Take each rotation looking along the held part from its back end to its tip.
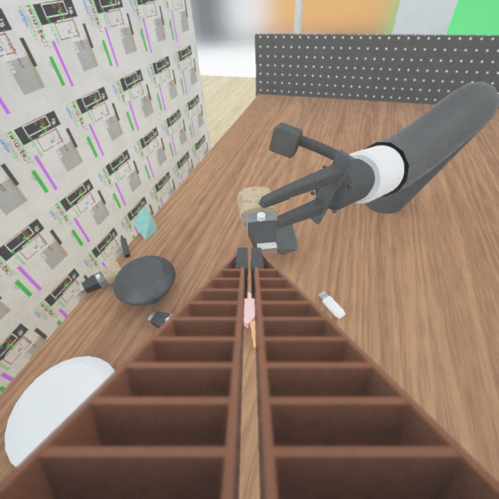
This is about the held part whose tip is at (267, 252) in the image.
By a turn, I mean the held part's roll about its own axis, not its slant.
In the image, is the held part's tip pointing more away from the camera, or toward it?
toward
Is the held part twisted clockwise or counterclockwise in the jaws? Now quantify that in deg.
clockwise, 12°
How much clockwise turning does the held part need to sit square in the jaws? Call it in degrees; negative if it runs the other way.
-12
